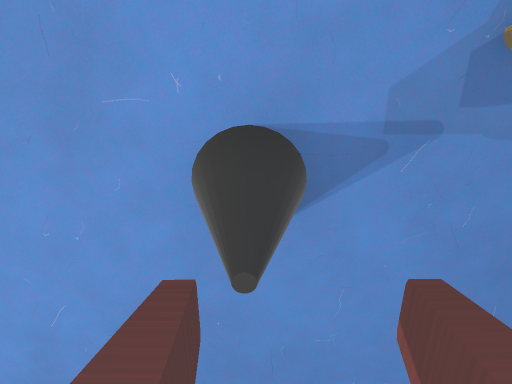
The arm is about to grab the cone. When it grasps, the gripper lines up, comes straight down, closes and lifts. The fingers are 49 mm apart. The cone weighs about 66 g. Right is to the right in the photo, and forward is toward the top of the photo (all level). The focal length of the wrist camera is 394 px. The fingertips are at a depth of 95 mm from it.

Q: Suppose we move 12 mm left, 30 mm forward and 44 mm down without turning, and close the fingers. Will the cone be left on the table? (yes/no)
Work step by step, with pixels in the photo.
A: Open fingertips: [173, 136] and [330, 135]
Their height above the table: 57 mm
Way in: clear.
Between the pads: nothing. They close 21 mm to the side of it.
Answer: yes

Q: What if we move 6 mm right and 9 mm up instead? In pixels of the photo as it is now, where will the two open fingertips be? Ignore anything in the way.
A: [220, 337] and [443, 337]

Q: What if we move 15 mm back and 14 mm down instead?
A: [208, 316] and [377, 316]

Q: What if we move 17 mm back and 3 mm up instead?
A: [201, 367] and [394, 367]

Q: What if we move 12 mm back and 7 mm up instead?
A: [197, 367] and [403, 366]

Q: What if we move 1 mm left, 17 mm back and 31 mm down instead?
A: [211, 283] and [359, 282]

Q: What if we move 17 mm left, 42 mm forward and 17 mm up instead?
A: [61, 175] and [368, 174]
